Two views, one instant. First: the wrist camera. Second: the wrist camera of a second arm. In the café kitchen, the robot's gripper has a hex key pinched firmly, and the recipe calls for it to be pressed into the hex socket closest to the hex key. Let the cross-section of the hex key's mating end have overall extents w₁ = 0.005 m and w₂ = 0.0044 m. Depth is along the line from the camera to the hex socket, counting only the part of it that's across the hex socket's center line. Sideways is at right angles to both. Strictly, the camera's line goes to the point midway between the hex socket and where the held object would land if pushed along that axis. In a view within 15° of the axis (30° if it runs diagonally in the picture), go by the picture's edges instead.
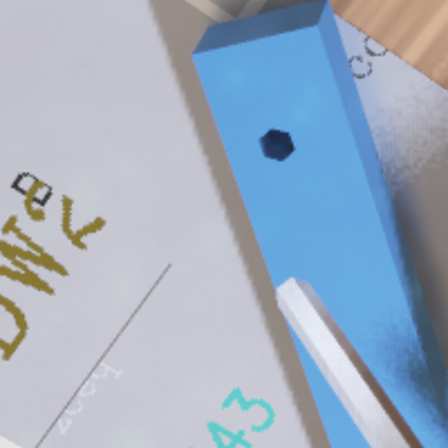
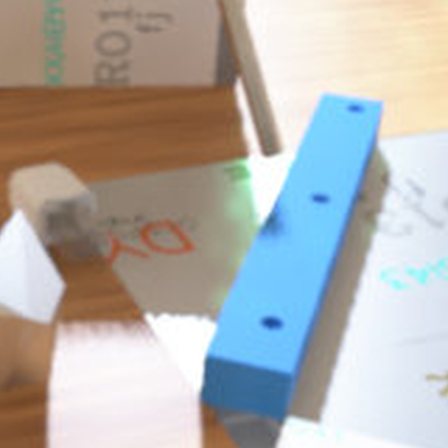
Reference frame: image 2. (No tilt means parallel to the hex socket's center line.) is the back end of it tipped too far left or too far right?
left
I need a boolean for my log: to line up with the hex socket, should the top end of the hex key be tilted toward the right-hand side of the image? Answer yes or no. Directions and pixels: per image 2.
yes
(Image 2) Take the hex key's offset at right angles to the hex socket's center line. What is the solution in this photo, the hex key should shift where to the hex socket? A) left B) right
B
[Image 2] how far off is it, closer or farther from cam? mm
farther, 8 mm
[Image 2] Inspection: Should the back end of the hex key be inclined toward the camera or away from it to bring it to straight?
The back end should be inclined 14° toward the camera.
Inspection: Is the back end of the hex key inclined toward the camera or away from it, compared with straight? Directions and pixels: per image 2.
The back end is inclined 14° away from the camera.
